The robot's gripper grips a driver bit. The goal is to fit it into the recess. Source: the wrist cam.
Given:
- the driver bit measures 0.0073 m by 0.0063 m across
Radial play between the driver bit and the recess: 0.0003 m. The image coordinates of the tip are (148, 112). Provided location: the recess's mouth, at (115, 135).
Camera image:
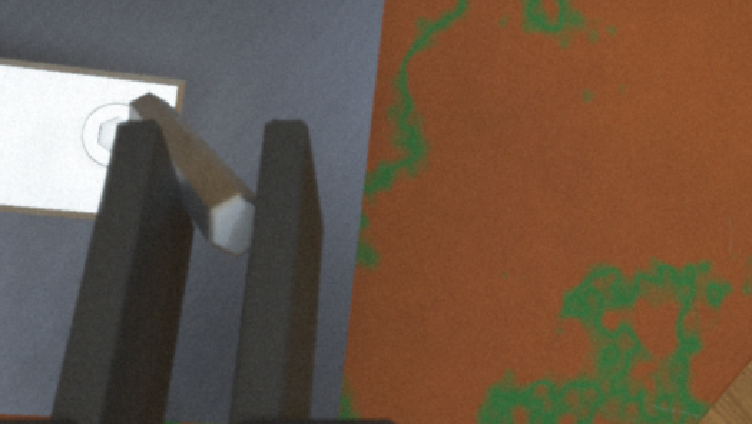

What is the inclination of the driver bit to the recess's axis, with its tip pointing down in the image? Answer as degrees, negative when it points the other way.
-12.6
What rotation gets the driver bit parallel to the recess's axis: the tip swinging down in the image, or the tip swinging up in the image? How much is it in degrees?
12.6° down
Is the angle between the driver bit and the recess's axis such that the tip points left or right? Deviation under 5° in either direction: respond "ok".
left
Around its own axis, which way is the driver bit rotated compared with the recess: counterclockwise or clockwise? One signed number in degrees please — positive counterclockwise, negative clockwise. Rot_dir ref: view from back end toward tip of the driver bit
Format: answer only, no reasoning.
+5.9
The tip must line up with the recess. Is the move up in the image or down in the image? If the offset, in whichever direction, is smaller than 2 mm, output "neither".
down
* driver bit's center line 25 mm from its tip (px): (175, 146)
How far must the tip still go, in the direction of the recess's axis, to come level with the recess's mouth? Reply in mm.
Hard to tell from nearly end-on: roughly 34 to 58 mm. A look from the side would help.
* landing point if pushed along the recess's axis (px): (147, 118)
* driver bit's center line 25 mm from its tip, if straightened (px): (148, 107)
